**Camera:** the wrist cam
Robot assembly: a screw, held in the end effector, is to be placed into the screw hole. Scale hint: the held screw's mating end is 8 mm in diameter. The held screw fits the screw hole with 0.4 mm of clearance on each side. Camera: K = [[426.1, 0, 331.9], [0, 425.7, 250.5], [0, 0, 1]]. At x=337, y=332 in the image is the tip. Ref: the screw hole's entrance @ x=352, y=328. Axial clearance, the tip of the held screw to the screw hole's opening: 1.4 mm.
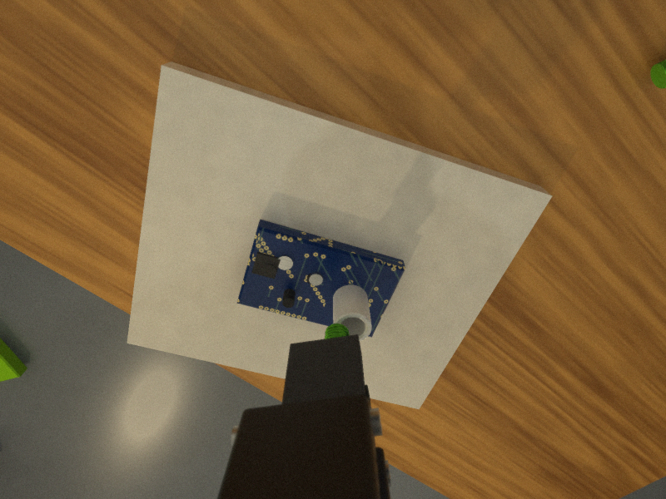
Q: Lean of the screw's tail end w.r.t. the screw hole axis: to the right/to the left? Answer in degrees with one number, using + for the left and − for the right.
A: +4
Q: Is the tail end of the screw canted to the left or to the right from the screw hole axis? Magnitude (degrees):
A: Left, 4°
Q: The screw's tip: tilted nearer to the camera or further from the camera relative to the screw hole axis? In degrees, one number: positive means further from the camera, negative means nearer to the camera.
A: 0
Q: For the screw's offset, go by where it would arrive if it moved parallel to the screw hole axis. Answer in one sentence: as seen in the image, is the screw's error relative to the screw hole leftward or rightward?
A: Its error is leftward.
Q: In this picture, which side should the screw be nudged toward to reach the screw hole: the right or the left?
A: It should be nudged toward the right.
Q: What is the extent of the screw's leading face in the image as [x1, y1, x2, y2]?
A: [325, 323, 348, 340]
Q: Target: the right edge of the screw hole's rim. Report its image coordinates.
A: x=365, y=328
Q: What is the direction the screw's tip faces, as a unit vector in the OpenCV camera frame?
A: [0.06, -0.50, 0.86]
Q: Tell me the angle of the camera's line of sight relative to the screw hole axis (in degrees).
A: 40°
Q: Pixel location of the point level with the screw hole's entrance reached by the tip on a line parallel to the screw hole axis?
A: x=337, y=329
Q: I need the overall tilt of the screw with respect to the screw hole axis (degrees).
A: 4°
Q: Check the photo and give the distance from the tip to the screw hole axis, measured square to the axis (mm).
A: 5.1 mm
